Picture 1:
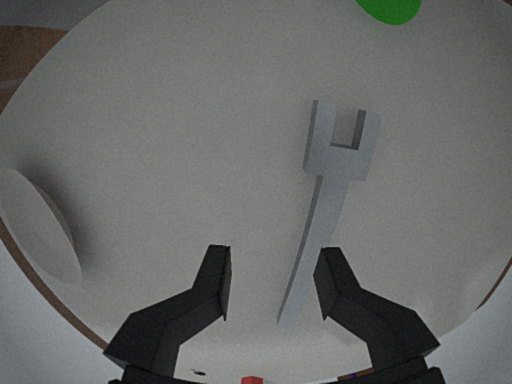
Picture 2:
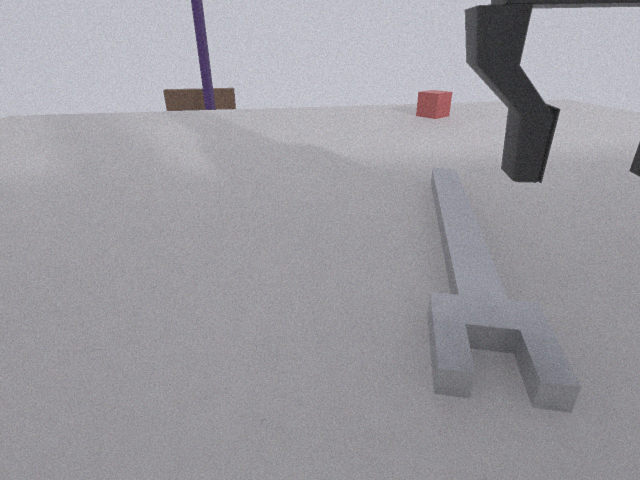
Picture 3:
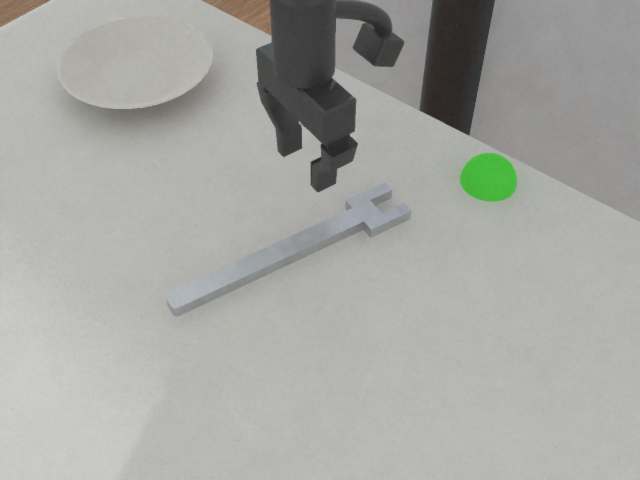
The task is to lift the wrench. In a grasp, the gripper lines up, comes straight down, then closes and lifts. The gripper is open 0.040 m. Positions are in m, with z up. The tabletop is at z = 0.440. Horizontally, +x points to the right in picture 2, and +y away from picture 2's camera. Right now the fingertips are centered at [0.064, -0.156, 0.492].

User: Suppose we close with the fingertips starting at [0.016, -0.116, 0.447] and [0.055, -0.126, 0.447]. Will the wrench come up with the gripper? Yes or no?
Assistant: Yes
